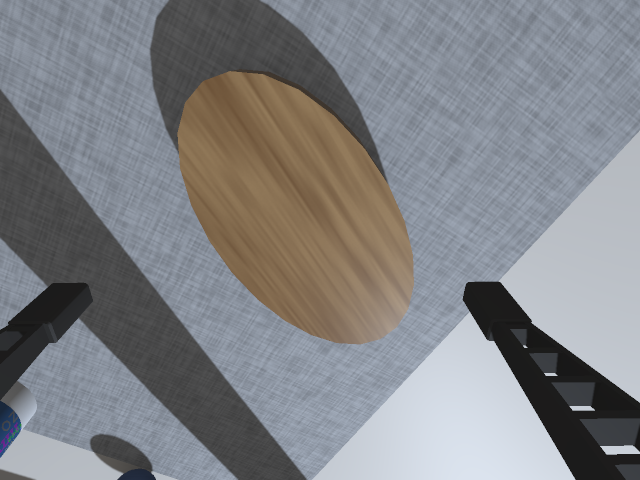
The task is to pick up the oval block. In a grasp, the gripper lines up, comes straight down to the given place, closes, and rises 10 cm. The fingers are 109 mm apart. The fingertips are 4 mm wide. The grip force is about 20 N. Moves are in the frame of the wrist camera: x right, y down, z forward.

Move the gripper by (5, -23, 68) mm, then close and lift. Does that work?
Yes

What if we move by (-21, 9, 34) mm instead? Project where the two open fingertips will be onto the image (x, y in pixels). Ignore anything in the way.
(90, 305) and (376, 304)

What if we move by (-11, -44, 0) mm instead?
(52, 139) and (425, 141)

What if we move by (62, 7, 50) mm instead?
(309, 293) and (565, 292)

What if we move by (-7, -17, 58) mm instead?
(154, 235) and (399, 235)

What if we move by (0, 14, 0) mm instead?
(91, 341) and (463, 339)

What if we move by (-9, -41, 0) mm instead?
(60, 152) and (432, 153)

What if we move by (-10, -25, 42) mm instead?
(129, 215) and (399, 215)

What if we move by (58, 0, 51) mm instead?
(299, 275) and (552, 275)
